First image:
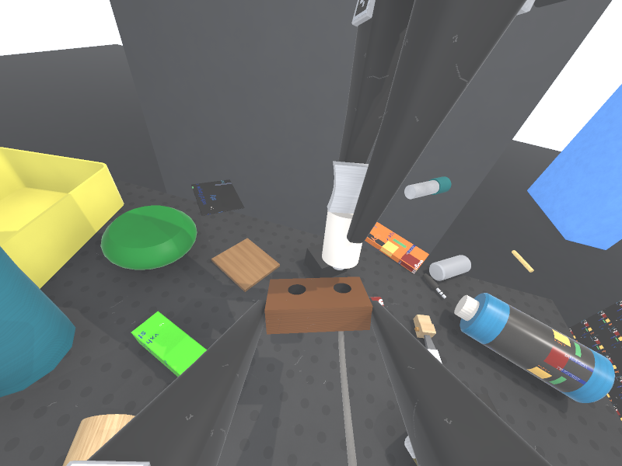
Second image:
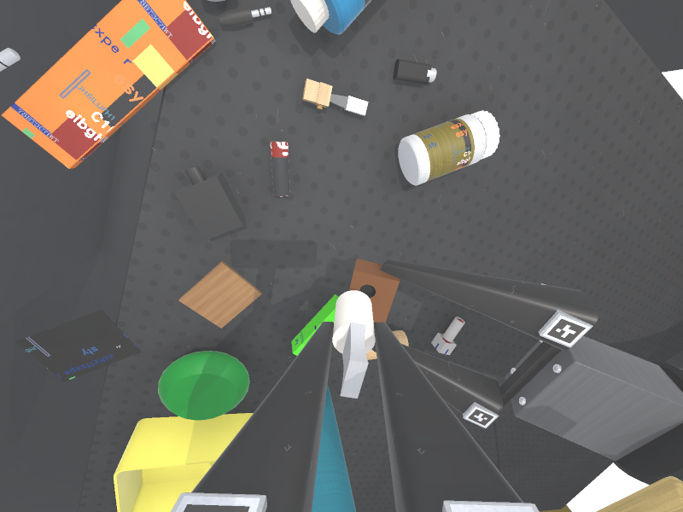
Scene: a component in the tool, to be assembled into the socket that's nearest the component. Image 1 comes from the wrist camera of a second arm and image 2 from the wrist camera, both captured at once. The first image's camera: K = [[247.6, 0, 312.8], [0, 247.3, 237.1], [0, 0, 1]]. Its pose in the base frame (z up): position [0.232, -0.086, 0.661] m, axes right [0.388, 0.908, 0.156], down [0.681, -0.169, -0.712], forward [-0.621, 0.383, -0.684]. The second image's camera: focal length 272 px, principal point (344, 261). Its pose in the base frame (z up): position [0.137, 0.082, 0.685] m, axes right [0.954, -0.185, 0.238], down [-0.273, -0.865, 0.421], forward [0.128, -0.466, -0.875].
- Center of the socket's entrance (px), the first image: (342, 287)
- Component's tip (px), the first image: (338, 266)
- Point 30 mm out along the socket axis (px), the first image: (345, 241)
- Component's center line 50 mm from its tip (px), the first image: (352, 185)
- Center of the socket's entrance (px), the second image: (367, 291)
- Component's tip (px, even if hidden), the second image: (353, 299)
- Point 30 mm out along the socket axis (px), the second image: (363, 322)
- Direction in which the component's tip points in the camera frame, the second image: [0.03, -0.44, 0.90]
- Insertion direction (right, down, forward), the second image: [0.15, -0.48, 0.86]
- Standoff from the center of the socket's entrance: 0.010 m
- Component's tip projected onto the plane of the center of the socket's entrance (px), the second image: (355, 290)
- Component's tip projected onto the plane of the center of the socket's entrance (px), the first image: (337, 280)
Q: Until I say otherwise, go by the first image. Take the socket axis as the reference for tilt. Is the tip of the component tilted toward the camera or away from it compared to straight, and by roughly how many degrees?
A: Away from the camera, 5°
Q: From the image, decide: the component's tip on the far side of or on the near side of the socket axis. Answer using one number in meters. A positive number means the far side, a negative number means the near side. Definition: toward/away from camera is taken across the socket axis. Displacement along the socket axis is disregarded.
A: 0.007
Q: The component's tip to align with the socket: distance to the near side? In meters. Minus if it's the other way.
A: 0.007
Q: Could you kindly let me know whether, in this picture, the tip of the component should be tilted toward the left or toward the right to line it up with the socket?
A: The tip should be tilted toward the right.
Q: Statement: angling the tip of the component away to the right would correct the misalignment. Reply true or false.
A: true
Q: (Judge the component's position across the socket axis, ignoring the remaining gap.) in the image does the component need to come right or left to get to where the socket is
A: right
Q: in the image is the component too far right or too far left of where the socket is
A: too far left
